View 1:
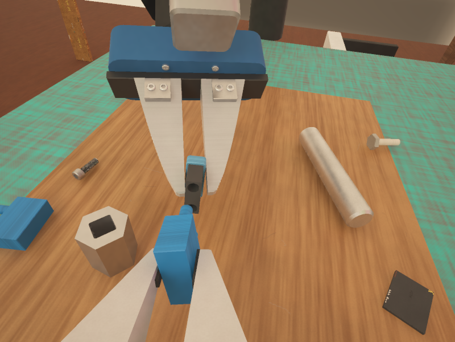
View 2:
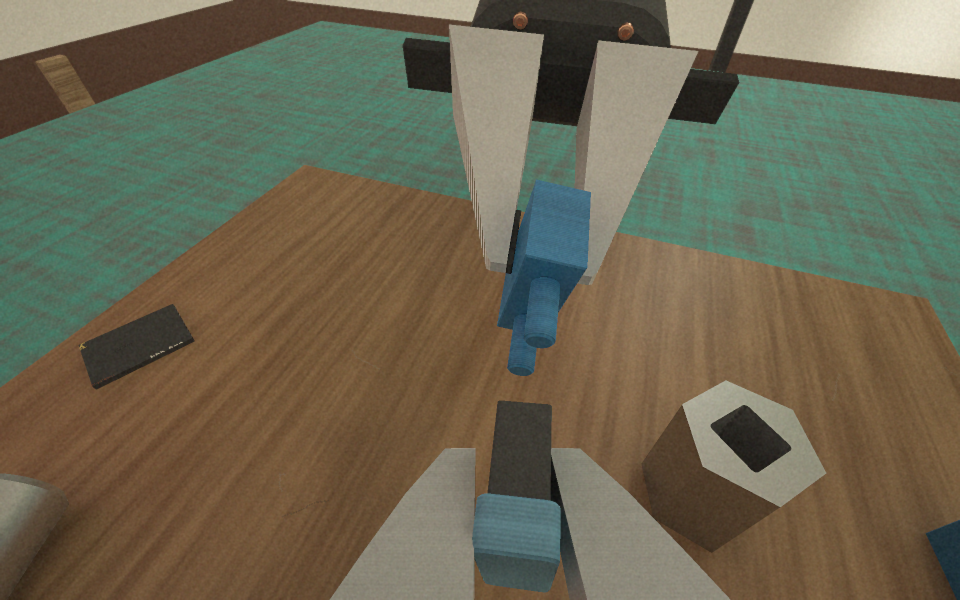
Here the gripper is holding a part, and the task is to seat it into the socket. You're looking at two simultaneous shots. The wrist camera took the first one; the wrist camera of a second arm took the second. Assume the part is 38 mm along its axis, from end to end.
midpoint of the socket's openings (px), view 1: [192, 198]
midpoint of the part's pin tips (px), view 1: [189, 221]
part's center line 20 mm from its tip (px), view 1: [184, 248]
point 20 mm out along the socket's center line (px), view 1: [189, 223]
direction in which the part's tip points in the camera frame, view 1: [0.01, -0.49, 0.87]
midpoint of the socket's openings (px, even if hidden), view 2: [524, 435]
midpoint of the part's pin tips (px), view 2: [529, 358]
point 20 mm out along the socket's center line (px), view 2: [529, 352]
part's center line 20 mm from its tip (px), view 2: [537, 286]
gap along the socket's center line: 1.84 cm
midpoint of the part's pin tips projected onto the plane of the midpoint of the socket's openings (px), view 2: [524, 435]
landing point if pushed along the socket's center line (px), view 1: [192, 198]

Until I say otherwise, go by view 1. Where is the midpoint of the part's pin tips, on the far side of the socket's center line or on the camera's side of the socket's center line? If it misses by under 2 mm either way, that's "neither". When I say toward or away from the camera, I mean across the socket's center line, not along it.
neither

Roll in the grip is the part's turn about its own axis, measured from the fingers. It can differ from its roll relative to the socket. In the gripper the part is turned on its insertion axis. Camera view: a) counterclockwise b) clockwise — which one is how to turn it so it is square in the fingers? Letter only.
b

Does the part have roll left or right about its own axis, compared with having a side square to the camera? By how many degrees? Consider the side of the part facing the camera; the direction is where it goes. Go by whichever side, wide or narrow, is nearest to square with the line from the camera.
19° left

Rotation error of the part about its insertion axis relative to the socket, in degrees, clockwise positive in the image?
-14

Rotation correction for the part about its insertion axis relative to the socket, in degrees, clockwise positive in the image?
+14

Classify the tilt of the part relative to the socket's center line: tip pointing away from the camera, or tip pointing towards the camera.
away

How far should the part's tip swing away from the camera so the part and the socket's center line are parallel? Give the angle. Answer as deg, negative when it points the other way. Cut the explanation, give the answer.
-9

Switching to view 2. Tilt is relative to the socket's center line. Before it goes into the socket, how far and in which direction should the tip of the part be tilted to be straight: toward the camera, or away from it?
10° toward the camera

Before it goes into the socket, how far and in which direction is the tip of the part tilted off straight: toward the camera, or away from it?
10° away from the camera
